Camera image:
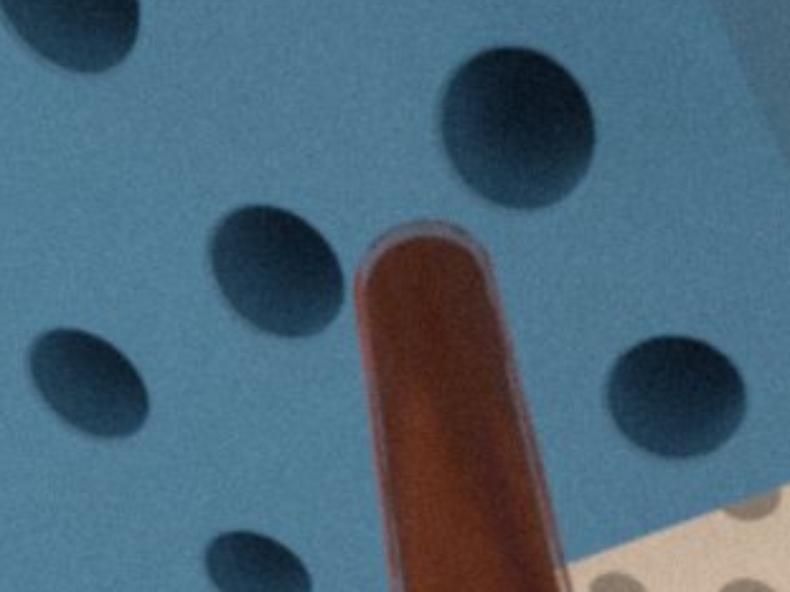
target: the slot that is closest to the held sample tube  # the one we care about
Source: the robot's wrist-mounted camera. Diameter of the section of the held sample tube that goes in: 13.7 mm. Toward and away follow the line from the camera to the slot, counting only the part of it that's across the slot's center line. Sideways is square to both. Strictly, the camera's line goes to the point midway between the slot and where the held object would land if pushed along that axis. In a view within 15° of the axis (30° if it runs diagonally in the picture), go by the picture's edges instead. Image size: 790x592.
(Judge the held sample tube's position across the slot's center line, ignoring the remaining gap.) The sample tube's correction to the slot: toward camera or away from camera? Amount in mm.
Toward camera, 5.7 mm.
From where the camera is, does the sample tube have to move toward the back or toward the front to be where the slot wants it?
front
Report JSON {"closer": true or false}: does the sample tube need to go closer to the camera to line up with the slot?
{"closer": true}
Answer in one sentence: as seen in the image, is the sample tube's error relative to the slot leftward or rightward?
Its error is leftward.
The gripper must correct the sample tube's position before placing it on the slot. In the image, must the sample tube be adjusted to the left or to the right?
To the right
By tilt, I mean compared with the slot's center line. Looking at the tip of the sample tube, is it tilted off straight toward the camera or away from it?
Away
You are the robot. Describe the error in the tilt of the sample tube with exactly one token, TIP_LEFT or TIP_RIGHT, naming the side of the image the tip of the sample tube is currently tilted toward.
TIP_LEFT
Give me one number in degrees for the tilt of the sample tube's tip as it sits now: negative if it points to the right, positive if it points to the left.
+19°
